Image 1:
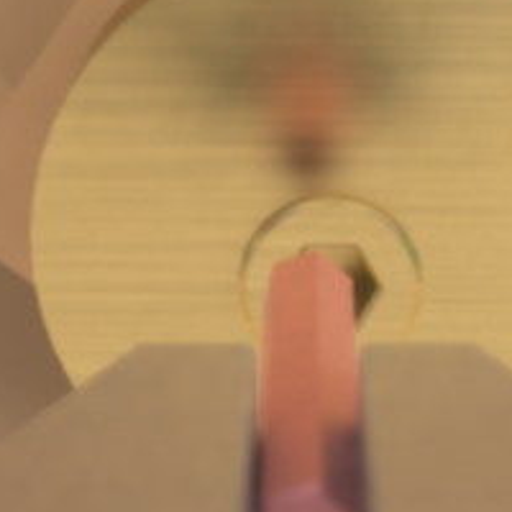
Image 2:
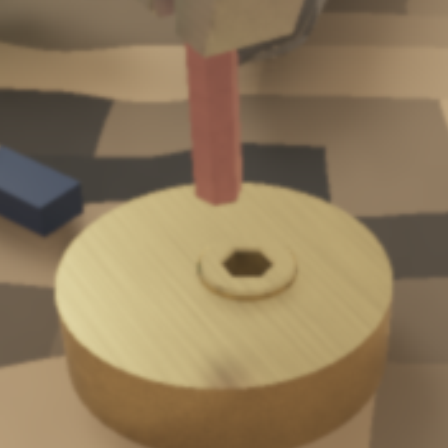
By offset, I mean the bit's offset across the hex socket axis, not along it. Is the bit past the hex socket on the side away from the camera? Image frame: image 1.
No
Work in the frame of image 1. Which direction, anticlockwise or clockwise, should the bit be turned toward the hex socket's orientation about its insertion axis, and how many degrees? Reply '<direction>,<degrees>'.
clockwise,18
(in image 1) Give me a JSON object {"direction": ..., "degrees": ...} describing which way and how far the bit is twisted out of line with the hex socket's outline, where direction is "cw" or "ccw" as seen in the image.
{"direction": "ccw", "degrees": 18}
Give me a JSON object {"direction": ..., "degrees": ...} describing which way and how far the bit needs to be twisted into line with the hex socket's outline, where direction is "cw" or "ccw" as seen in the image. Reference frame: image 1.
{"direction": "cw", "degrees": 18}
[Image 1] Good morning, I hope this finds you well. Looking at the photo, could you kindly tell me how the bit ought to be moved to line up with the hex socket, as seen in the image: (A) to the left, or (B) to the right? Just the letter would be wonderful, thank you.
B
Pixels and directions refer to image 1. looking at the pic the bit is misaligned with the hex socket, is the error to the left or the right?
to the left
